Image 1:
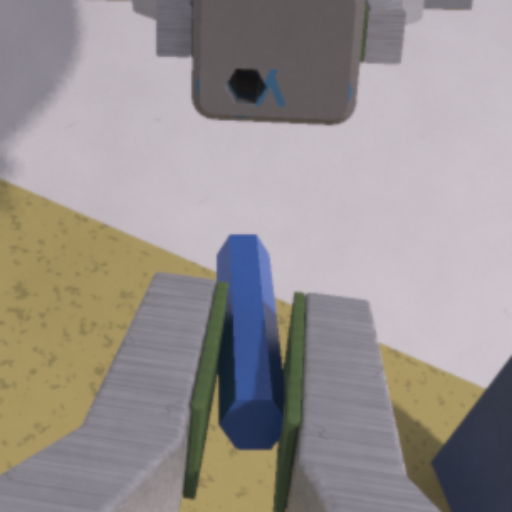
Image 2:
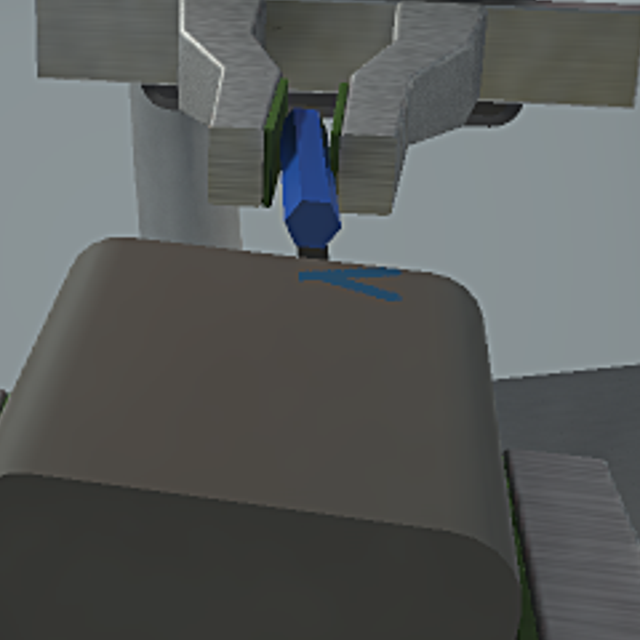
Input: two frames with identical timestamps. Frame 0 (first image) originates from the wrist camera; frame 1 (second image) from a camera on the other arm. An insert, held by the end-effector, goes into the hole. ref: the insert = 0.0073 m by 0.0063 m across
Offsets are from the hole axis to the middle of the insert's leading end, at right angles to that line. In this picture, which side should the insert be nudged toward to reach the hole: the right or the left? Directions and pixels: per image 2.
It should be nudged toward the right.
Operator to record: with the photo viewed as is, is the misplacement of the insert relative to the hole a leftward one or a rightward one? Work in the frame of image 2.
Leftward
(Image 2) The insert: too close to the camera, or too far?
Too far
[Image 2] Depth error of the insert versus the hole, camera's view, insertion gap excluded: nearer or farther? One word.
farther
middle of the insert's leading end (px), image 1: [243, 254]
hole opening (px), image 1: [245, 86]
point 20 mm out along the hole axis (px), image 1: [240, 119]
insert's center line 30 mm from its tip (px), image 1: [251, 383]
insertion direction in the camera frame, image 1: [0.12, -0.39, 0.91]
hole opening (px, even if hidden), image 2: [318, 486]
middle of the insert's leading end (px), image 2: [312, 224]
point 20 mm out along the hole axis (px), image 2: [326, 377]
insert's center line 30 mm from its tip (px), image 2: [304, 145]
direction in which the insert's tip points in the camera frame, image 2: [-0.07, 0.40, -0.91]
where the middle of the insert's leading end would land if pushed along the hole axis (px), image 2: [279, 512]
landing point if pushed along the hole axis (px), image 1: [260, 101]
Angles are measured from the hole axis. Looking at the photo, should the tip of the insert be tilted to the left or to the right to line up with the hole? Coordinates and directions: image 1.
To the right.
